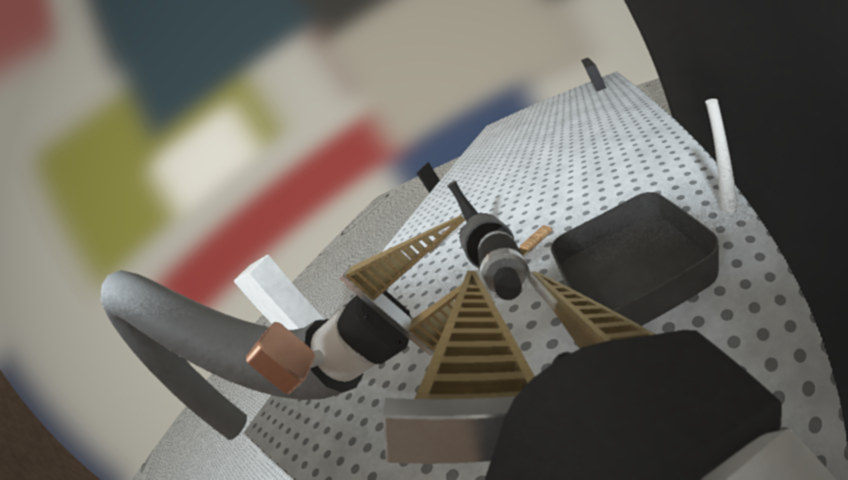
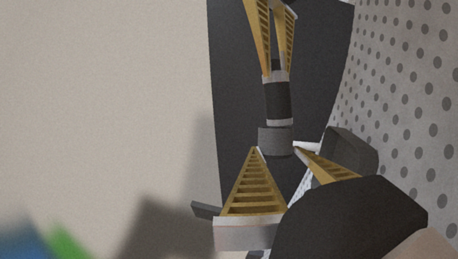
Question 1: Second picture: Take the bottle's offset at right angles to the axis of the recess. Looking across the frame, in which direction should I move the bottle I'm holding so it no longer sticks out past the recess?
To the left.
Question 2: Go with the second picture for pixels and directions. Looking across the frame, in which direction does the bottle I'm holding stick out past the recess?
To the right.
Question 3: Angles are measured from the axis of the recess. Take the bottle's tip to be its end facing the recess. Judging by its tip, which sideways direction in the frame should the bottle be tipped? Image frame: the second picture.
Left
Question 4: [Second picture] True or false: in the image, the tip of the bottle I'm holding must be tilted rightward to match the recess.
False
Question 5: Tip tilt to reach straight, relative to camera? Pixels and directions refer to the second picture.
8° toward the camera.
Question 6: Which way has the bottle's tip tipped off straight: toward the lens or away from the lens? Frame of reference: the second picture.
Away from the lens, by 8°.
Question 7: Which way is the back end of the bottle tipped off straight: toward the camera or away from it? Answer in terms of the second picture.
The back end is tipped toward the camera.
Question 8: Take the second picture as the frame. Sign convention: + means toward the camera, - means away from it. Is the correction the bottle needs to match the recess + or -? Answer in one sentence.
The correction is +.
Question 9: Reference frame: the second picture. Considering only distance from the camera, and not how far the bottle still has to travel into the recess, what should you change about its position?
Move it closer to the camera
